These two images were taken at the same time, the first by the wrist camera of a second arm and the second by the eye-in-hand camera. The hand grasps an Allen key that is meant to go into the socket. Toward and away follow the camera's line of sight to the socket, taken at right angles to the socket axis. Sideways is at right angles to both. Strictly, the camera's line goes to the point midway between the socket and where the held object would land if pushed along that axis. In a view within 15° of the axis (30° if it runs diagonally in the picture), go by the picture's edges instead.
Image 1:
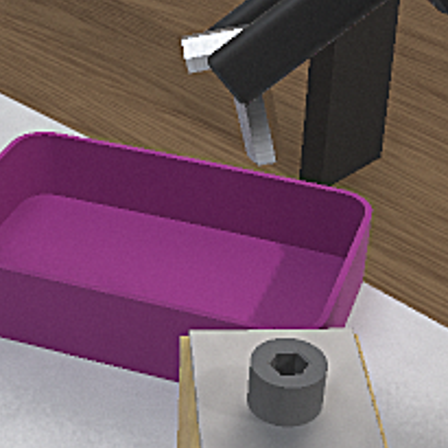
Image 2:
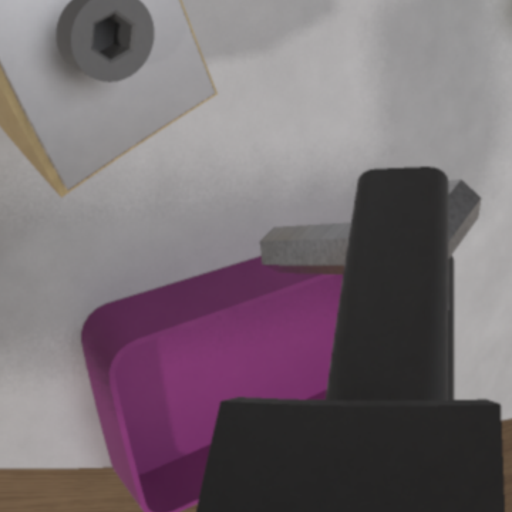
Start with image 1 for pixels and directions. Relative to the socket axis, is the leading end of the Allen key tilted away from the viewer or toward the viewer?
Away

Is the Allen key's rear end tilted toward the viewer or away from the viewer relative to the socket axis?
Toward

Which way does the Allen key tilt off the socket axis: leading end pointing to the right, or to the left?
Right

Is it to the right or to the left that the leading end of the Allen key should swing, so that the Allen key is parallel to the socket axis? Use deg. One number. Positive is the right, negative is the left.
-11

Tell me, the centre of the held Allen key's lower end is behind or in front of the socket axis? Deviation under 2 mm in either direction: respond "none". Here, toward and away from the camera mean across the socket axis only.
Behind

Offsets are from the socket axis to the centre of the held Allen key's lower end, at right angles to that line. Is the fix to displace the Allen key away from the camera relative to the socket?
No

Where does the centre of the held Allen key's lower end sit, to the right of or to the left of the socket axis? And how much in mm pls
Left, 8.3 mm

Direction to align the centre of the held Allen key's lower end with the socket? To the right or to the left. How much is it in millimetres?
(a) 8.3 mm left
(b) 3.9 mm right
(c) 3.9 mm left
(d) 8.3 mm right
d

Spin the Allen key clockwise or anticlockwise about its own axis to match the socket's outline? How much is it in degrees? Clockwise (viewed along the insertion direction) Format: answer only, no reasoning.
Anticlockwise, 1°

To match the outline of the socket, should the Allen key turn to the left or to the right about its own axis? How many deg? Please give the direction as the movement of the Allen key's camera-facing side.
Right, 1°

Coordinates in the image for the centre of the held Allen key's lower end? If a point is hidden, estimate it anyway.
(265, 154)

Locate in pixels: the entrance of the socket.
(289, 362)

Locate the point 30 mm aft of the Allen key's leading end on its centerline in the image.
(242, 46)

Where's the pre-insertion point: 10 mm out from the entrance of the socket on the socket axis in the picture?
(293, 320)

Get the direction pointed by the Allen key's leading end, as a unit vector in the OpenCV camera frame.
[0.24, 0.53, 0.81]

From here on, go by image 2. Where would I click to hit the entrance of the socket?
(113, 36)

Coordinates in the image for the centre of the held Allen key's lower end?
(275, 250)

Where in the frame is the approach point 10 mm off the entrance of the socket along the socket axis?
(135, 42)

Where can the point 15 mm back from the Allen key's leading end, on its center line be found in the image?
(338, 249)

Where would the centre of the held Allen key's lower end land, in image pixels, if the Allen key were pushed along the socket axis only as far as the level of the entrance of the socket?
(201, 203)

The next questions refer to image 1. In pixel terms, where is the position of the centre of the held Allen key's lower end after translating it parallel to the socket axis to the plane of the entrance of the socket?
(258, 254)
